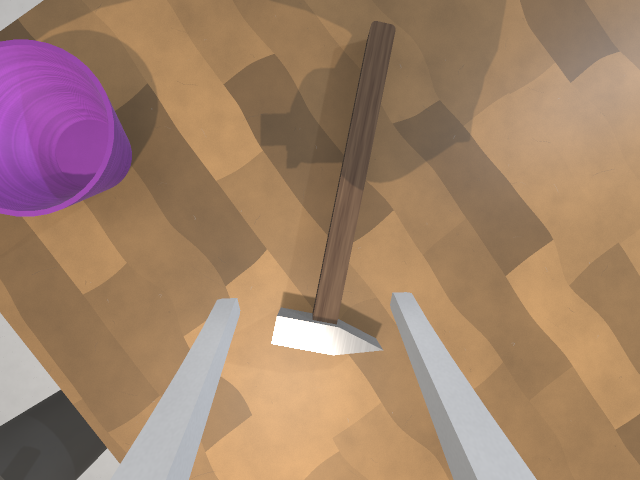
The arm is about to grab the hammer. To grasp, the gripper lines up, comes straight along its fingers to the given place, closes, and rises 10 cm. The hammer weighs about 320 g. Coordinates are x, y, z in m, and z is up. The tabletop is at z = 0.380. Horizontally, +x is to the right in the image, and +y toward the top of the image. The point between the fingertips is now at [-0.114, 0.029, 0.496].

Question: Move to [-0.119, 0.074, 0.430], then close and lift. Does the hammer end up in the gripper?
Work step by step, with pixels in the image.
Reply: Open fingertips: [262, 209] and [352, 207]
Their height above the table: 0.050 m
Way in: clear.
Between the pads: nothing. They close 0.037 m short of it.
Answer: No.
